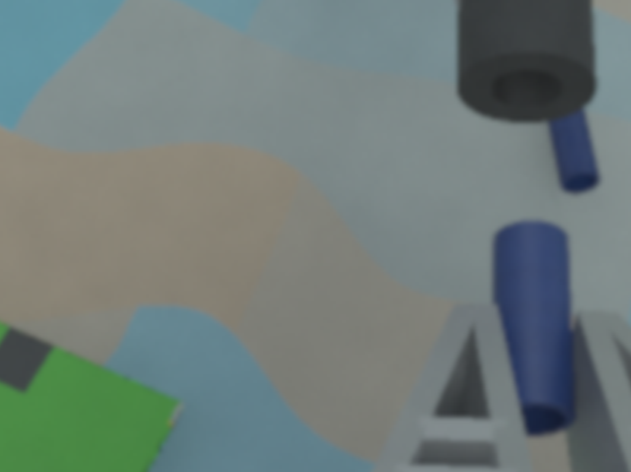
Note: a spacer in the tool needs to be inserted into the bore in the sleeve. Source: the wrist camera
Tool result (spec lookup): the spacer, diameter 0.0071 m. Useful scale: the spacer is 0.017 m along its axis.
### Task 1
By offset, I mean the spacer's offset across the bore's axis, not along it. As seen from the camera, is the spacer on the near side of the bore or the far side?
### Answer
near
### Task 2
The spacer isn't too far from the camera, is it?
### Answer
No, it isn't.
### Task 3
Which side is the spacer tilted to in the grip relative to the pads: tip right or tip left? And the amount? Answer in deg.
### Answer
right, 1.1°
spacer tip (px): (530,240)
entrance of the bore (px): (526,89)
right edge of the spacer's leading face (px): (569,239)
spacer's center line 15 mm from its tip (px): (533,393)
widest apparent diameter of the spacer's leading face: 77 px
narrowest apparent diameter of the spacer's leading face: 40 px
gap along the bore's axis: 17.5 mm
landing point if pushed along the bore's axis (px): (527,77)
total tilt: 6.3°
